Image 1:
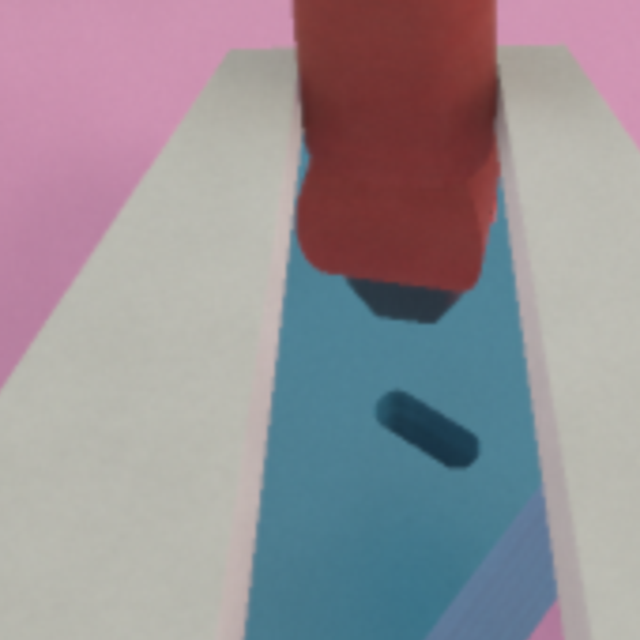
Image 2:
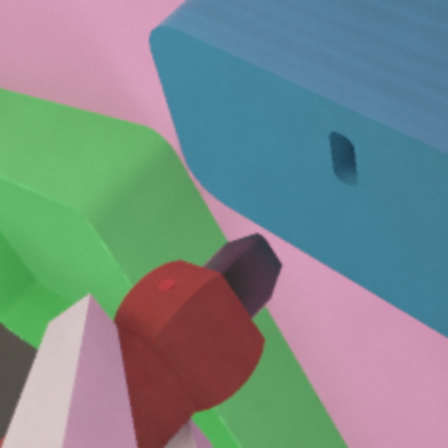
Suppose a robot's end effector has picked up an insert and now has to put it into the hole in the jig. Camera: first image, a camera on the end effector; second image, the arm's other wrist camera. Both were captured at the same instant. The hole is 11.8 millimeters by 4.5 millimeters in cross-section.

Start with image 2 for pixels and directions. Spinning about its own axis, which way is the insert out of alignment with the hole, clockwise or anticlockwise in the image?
It's out anticlockwise.
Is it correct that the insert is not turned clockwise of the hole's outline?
Yes
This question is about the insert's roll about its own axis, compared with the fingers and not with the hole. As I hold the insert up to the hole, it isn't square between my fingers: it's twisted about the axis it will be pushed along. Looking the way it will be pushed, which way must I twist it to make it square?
Counterclockwise
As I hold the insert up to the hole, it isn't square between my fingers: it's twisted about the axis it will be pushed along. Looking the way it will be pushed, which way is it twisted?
Clockwise
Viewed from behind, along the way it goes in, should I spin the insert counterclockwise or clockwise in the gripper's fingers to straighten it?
counterclockwise
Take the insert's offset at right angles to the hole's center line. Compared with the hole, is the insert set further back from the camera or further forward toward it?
Further back
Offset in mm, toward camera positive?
-1 mm
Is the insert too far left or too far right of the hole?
right
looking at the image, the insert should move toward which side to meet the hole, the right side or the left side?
the left side
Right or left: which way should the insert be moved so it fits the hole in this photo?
left
